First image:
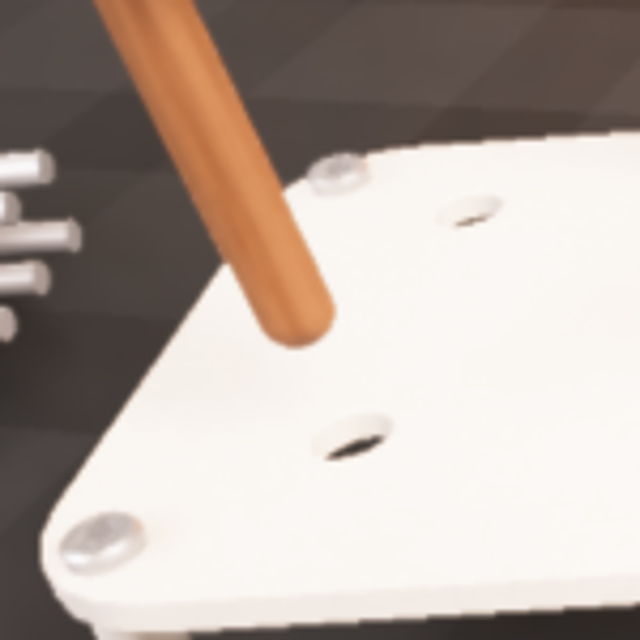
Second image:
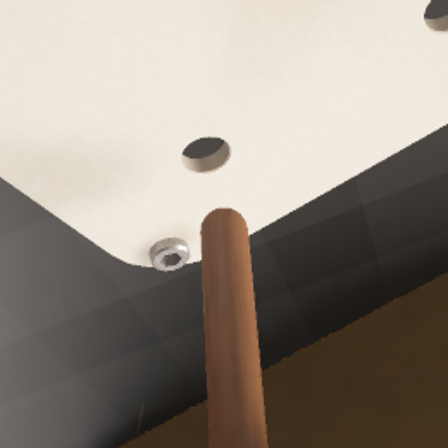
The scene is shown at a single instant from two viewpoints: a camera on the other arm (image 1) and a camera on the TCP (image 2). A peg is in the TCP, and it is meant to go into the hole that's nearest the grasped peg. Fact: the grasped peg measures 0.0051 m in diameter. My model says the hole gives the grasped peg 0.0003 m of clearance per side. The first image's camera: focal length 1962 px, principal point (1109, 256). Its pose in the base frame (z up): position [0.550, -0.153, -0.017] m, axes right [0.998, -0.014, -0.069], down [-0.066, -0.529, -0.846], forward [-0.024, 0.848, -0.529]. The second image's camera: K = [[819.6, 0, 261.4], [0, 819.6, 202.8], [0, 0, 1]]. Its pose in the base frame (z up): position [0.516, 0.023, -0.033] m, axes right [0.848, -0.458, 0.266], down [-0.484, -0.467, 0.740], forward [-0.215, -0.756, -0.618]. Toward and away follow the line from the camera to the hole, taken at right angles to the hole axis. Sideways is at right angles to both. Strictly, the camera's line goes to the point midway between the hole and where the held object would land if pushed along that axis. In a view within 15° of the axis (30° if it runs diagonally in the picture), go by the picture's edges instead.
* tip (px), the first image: (311, 343)
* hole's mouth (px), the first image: (351, 433)
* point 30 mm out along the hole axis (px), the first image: (220, 48)
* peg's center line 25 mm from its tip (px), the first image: (144, 3)
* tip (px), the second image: (222, 212)
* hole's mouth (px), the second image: (205, 155)
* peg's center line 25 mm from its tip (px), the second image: (237, 430)
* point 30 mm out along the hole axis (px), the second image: (279, 386)
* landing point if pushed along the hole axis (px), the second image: (206, 159)
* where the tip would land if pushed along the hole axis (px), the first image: (344, 439)

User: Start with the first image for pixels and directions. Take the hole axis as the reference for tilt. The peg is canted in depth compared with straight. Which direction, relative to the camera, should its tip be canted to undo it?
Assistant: Away from the camera

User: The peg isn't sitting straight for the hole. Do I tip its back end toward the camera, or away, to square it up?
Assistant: Toward

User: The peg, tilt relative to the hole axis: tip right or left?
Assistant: right

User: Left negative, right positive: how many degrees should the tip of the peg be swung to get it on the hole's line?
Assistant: -6°

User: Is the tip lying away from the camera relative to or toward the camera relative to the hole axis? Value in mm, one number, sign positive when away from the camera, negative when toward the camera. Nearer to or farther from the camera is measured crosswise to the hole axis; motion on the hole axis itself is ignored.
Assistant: -0.4
